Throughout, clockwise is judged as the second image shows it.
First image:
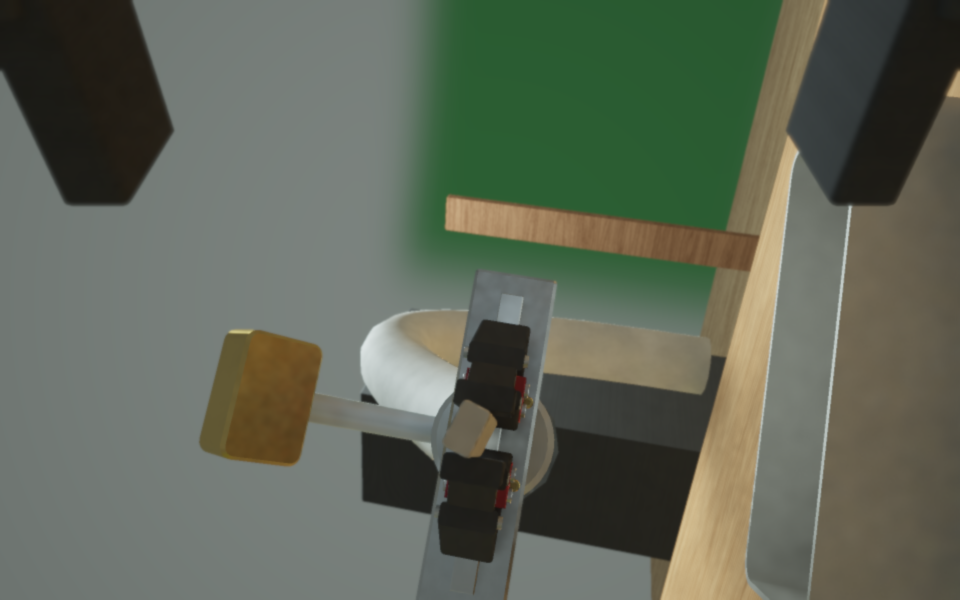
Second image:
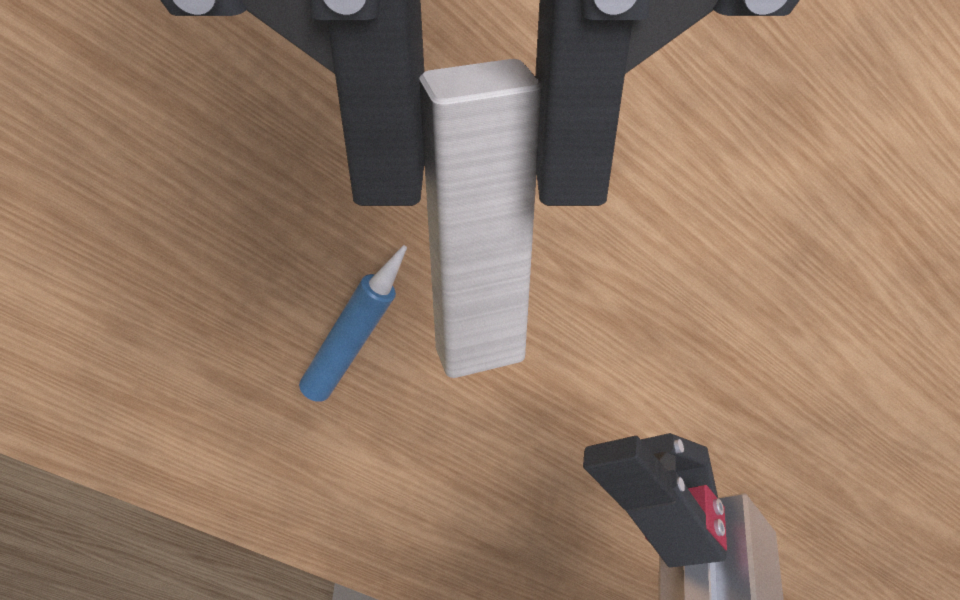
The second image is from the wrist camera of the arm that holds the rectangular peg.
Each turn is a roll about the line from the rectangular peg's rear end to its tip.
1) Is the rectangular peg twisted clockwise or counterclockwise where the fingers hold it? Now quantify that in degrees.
Counterclockwise, 18 deg
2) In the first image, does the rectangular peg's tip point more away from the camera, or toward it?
Toward
